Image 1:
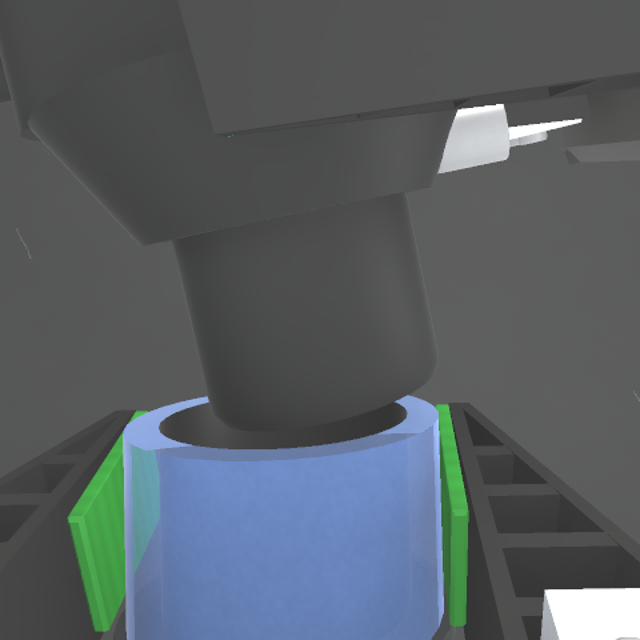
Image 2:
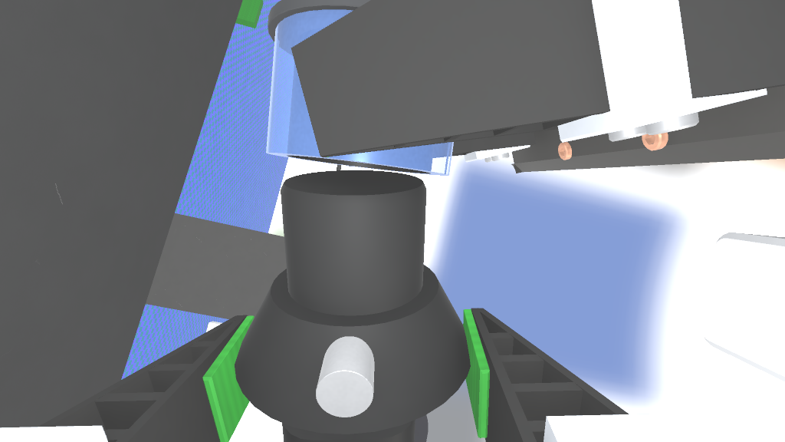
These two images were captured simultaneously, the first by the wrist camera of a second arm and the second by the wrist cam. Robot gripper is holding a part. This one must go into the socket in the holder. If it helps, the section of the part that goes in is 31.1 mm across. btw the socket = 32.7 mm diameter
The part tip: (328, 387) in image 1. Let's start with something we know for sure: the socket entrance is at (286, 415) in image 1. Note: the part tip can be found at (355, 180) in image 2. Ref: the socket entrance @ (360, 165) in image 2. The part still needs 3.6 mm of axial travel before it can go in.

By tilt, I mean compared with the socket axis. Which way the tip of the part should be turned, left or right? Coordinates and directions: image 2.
It should be turned to the right.
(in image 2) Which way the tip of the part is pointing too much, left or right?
It points too much to the left.
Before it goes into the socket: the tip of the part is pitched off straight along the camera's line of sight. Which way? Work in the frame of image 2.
Toward the lens
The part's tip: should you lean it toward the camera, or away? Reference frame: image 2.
away
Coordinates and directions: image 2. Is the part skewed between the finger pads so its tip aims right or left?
Right
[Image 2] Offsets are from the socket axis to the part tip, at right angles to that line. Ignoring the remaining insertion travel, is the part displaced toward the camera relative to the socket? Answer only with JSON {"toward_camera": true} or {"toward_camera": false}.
{"toward_camera": true}
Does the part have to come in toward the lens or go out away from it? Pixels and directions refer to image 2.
out
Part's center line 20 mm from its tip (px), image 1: (297, 243)
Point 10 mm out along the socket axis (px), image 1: (284, 340)
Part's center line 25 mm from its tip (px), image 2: (356, 285)
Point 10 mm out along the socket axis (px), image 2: (355, 208)
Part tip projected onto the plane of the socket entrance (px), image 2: (356, 163)
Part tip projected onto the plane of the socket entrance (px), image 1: (329, 413)
